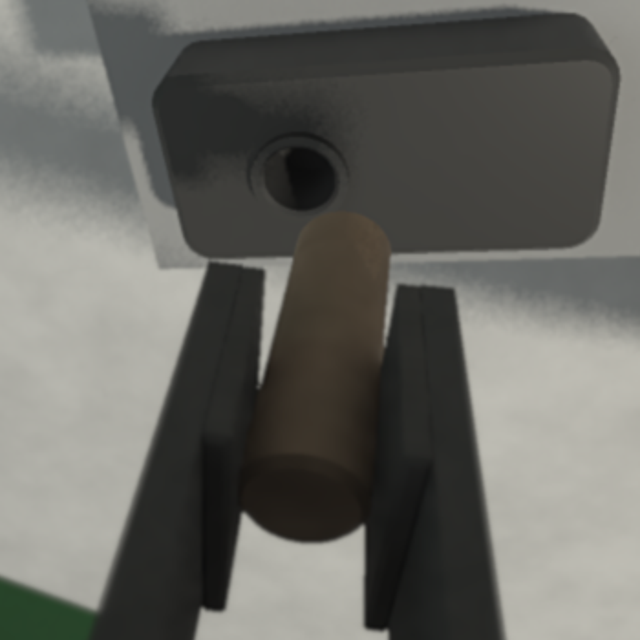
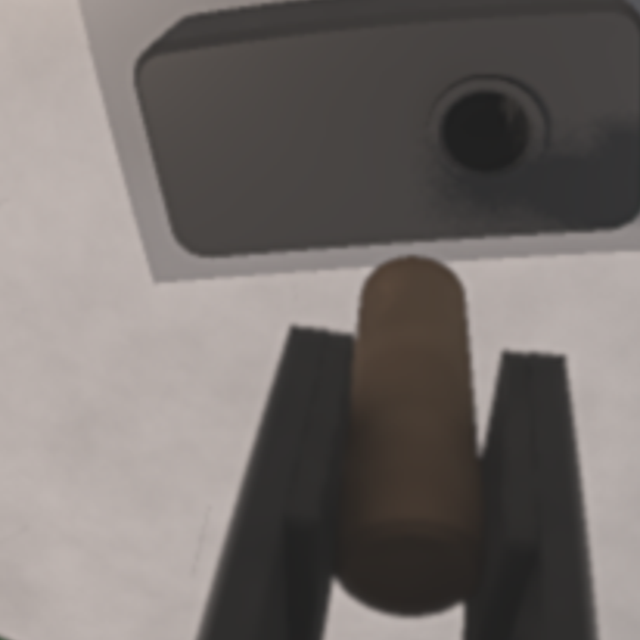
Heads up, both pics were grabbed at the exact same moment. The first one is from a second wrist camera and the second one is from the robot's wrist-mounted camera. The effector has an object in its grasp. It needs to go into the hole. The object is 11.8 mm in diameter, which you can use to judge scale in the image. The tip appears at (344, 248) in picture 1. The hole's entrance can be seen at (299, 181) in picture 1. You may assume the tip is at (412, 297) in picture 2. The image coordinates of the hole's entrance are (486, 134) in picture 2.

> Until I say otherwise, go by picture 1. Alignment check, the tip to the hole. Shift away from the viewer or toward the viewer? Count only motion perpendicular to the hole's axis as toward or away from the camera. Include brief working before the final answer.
Picture 1: tip at (344, 248), hole at (299, 181)
Picture 2: tip at (412, 297), hole at (486, 134)
Let g be the gap along the axis, d the offset away from picture 1's camera, and s the offset to the right in picture 1
s ≈ 7.9 mm
In picture 1 it looks 6.8 mm out along the axis: 0.49 g + 0.87 d - 0.06 s = 6.8
In picture 2 it looks 17.0 mm out along the axis: 0.37 g - 0.89 d - 0.26 s = 17.0
Solving: g = 30.4 mm, d = -8.8 mm
Final answer: Away

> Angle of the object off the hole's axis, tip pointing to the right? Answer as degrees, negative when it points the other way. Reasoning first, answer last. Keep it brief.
Tip at (344, 248)
30 mm back along its center line: (314, 427)
If it were straight, that would be at (324, 427)
The difference has a component of 10.2 px to the left
At about 10.7 px/mm, that's 10.2 / 10.7 = 1.0 mm
Its tail end leans asin(1.0 / 30) = 2° that way, so its tip points to the right
Final answer: 2

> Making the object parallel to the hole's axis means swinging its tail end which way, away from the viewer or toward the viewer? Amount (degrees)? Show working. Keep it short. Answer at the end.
If it were straight, the object would be seen about 34° from end-on
It's seen about 35° from end-on
Its tail end leans 35 - 34 = 1° away from the viewer, so its tip points toward the viewer
Final answer: Toward, 1 degree

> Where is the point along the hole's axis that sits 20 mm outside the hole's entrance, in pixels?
(284, 249)

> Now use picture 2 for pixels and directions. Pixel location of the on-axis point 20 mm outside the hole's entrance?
(493, 197)

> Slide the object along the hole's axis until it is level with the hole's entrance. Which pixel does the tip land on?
(420, 182)

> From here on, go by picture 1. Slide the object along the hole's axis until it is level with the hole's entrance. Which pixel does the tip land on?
(355, 141)
